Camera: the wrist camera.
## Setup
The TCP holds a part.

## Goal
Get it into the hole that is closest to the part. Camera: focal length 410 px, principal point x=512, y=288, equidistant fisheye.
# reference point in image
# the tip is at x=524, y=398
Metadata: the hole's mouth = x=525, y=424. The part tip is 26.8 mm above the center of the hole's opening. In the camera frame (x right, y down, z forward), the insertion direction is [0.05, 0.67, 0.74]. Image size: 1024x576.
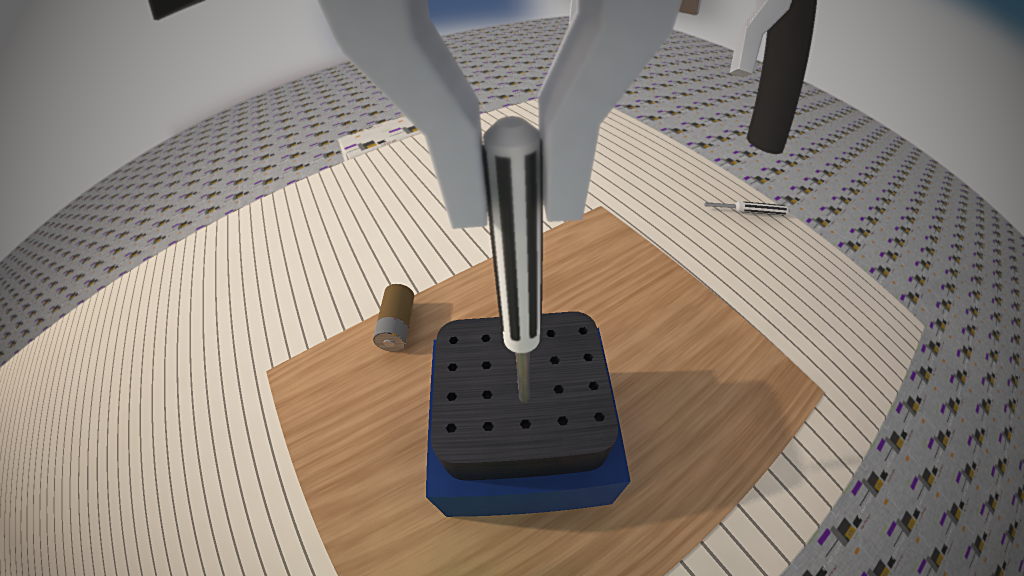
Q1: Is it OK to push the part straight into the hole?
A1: Yes. It's lined up and straight, so push it straight in.

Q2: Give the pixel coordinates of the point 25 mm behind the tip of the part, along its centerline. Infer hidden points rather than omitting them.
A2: x=523, y=366

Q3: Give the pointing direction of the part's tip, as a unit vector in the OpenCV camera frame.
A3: [0.05, 0.67, 0.74]

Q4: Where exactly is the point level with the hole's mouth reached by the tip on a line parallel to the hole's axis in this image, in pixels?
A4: x=525, y=424

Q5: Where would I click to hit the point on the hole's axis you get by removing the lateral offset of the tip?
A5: x=524, y=398
